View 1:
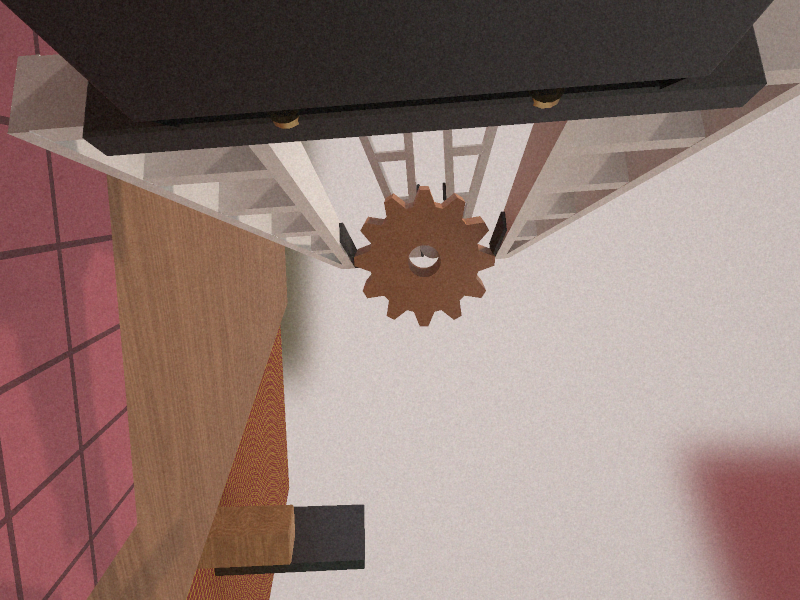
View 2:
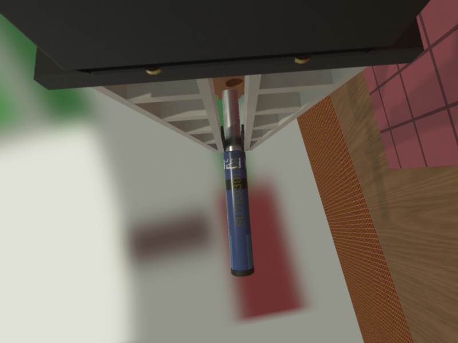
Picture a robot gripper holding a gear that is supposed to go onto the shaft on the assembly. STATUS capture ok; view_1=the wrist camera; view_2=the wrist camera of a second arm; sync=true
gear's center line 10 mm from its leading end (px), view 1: (424, 260)

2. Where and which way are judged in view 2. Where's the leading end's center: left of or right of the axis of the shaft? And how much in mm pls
right, 3 mm

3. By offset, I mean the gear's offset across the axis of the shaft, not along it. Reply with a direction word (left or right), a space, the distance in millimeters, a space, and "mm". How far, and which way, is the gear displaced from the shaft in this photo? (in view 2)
right 3 mm
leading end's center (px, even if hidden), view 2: (234, 83)
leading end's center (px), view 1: (423, 252)
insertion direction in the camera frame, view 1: [0.07, -0.20, 0.98]
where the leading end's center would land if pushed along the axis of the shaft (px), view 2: (235, 92)

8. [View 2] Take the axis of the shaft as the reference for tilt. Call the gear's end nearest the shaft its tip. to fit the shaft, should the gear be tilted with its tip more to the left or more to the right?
left

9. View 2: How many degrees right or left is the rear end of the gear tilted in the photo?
2° left.
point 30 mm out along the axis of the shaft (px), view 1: (431, 255)
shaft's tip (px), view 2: (229, 91)
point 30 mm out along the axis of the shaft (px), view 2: (226, 42)
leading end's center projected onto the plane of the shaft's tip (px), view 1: (424, 250)
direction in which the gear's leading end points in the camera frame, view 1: [0.02, -0.33, 0.95]

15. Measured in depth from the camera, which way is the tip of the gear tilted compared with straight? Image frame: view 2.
Toward the camera

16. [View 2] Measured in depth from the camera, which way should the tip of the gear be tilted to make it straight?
Away from the camera

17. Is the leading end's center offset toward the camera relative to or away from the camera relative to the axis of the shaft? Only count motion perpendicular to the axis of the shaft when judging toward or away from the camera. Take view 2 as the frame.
away

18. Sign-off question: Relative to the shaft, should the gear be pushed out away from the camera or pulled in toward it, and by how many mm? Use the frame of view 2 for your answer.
In toward the camera, 2 mm
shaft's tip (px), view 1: (433, 245)

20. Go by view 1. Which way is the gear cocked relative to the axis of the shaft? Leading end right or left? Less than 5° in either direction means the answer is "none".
none

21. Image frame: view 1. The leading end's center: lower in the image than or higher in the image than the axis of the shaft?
lower

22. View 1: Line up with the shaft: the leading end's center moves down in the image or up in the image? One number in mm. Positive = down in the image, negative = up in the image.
-2
